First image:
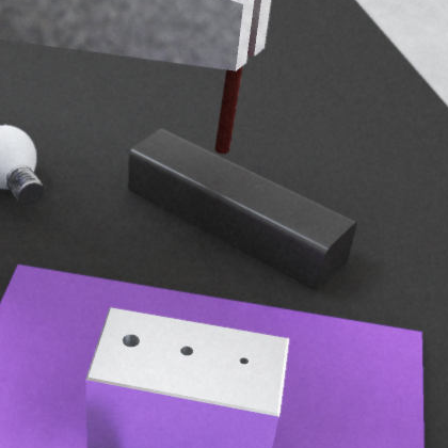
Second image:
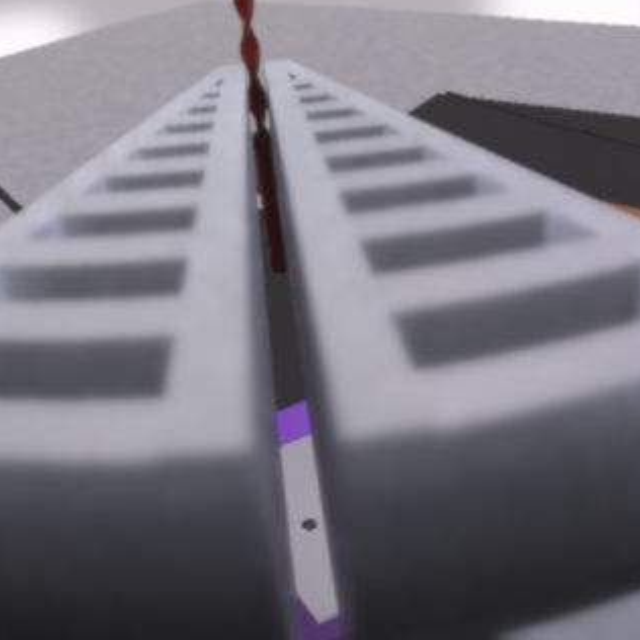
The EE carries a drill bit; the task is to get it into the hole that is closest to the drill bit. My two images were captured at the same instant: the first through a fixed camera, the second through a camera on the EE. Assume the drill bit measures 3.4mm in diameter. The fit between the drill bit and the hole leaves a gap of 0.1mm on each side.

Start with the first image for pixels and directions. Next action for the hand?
Move the drill bit 4 mm left and 2 mm away from the camera. Then slide it straight in.
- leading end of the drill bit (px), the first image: (222, 150)
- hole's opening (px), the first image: (186, 350)
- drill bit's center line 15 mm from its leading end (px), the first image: (230, 93)
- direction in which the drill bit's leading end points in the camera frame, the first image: [-0.02, 0.73, 0.69]
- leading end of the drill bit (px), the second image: (281, 269)
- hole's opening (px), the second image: (309, 524)
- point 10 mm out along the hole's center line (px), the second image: (306, 499)
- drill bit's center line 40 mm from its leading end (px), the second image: (251, 60)
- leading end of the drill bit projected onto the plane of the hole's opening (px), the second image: (309, 511)
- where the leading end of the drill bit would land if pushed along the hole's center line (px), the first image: (198, 358)
